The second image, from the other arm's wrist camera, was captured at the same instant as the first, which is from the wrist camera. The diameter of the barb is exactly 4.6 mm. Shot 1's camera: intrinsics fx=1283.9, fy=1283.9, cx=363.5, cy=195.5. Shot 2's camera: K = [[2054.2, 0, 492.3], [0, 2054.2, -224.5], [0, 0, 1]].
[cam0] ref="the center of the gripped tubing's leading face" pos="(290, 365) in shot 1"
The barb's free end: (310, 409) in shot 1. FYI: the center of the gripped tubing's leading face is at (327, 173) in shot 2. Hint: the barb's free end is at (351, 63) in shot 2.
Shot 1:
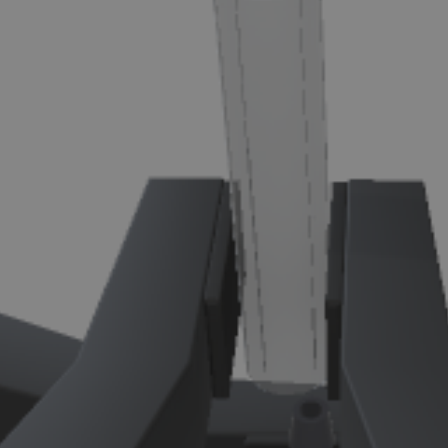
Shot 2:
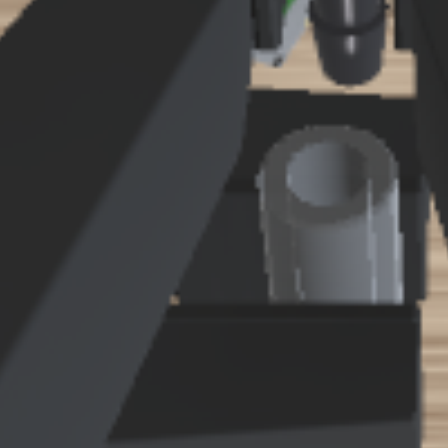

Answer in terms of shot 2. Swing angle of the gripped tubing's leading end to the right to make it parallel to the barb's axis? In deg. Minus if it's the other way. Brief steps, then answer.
Leading end at (327, 173)
10 mm back along its center line: (335, 280)
If it were straight, that would be at (335, 278)
The difference has a component of 0.2 px to the left
At about 16.04 px/mm, that's 0.2 / 16.04 = 0.0 mm
Its tail end leans asin(0.0 / 10) = 0° that way
=> 0

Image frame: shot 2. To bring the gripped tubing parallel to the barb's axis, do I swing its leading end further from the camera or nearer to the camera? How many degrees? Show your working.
Leading end at (327, 173)
10 mm back along its center line: (335, 280)
If it were straight, that would be at (335, 278)
The difference has a component of 1.7 px nearer to the camera
At about 12.95 px/mm, that's 1.7 / 12.95 = 0.1 mm
Its tail end leans asin(0.1 / 10) = 1° that way, so its leading end points further from the camera
=> Nearer, 1 degree

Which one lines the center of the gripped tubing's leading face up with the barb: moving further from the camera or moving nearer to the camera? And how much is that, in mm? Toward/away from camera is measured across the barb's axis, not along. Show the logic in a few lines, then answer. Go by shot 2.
Shot 2: leading end at (327, 173), barb at (351, 63)
Shot 1: leading end at (290, 365), barb at (310, 409)
Let g be the gap along the axis, d the offset away from shot 2's camera, and s the offset to the right in shot 2
s ≈ -1.8 mm
In shot 2 it looks 6.3 mm out along the axis: 0.69 g - 0.72 d - 0.01 s = 6.3
In shot 1 it looks -1.8 mm across the axis (right is positive): 0.98 d + 0.18 s = -1.8
Solving: g = 7.5 mm, d = -1.5 mm
=> Further, 1.5 mm
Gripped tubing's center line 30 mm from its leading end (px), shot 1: (273, 93)
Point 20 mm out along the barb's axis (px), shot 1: (305, 251)
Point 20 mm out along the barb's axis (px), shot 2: (365, 280)
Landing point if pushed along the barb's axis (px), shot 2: (321, 85)
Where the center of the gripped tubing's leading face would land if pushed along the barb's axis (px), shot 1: (292, 422)

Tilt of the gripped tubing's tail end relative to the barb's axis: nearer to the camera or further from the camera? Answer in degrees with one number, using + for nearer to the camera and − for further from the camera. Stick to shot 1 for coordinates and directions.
0
